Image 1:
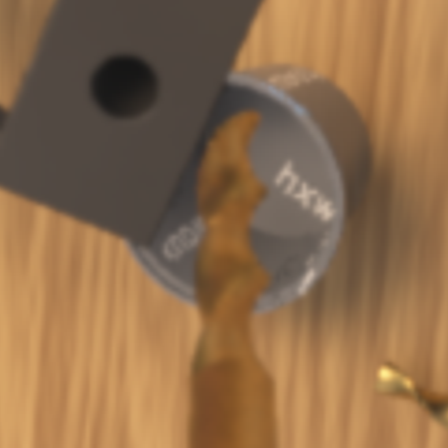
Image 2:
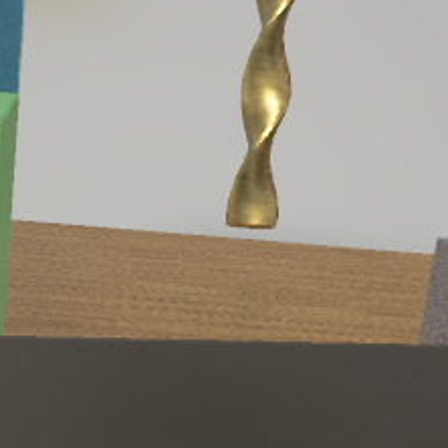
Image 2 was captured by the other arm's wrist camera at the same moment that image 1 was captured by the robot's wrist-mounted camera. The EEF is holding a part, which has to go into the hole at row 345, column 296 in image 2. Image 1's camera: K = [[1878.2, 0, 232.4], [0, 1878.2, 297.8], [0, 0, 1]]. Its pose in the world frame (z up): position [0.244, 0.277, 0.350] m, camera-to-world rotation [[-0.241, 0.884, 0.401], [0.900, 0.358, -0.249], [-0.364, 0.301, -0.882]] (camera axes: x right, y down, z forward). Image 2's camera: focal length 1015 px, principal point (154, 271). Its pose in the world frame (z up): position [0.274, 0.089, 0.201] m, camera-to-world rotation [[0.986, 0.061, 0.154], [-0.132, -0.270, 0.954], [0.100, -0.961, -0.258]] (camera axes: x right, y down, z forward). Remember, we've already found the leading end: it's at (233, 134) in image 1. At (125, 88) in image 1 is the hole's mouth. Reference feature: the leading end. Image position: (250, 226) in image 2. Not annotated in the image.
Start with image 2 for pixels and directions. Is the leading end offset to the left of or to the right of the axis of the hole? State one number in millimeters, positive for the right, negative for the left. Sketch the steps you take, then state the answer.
Leading end at (250, 226), hole at (296, 345)
Gap along the axis ≈ 16.7 mm
Pushed straight in, it lands at (249, 347)
Its miss has a component of 47.1 px to the left
Scale that way ≈ 7.75 px/mm
Offset = 47.1 / 7.75 = 6.1 mm
Answer: -6.1

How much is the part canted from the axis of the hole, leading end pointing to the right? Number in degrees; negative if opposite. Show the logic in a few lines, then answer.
Leading end at (250, 226)
30 mm back along its center line: (274, 20)
If it were straight, that would be at (253, 16)
The difference has a component of 20.6 px to the right
At about 7.13 px/mm, that's 20.6 / 7.13 = 2.9 mm
Its back end leans asin(2.9 / 30) = 6° that way, so its leading end points to the left
Answer: -6

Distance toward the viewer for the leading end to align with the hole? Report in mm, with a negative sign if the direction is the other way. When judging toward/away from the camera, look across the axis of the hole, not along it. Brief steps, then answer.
Image 2: leading end at (250, 226), hole at (296, 345)
Image 1: leading end at (233, 134), hole at (125, 88)
Let g be the gap along the axis, d the offset away from image 2's camera, and s the offset to the right in image 2
s ≈ -6.1 mm
In image 2 it looks 16.3 mm out along the axis: 1.0 g - 0.04 d = 16.3
In image 1 it looks 11.9 mm across the axis (right is positive): 0.95 d - 0.32 s = 11.9
Solving: g = 16.7 mm, d = 10.5 mm
Answer: 10.5

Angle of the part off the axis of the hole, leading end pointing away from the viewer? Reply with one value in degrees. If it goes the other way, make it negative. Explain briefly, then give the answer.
Leading end at (250, 226)
30 mm back along its center line: (274, 20)
If it were straight, that would be at (253, 16)
The difference has a component of 4.0 px away from the viewer
At about 2.53 px/mm, that's 4.0 / 2.53 = 1.6 mm
Its back end leans asin(1.6 / 30) = 3° that way, so its leading end points toward the viewer
Answer: -3
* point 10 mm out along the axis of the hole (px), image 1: (120, 115)
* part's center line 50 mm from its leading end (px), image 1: (232, 389)
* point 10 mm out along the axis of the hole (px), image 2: (297, 265)
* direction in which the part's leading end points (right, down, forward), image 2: [-0.12, 0.98, -0.15]
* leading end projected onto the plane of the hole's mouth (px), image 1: (233, 87)
